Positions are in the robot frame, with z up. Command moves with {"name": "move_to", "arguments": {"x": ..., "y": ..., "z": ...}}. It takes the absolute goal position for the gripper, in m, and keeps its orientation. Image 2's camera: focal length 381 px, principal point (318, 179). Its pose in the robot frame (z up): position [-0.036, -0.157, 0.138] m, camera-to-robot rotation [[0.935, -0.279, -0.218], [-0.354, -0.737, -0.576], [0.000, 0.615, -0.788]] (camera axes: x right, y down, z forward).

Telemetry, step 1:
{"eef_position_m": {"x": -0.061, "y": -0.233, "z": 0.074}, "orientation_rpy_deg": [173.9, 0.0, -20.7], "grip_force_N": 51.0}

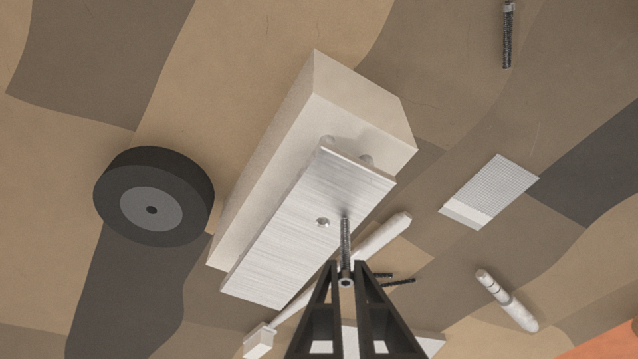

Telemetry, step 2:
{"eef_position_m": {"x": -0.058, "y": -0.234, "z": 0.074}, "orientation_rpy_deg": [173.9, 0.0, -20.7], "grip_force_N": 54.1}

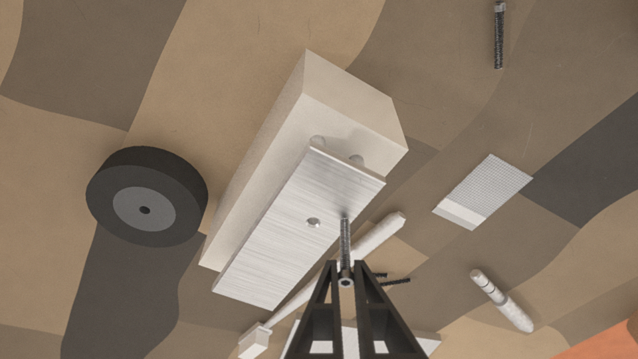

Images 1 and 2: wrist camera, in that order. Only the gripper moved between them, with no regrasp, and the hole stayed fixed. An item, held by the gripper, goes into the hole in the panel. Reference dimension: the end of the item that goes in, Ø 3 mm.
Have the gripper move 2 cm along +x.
{"name": "move_to", "arguments": {"x": -0.038, "y": -0.234, "z": 0.074}}
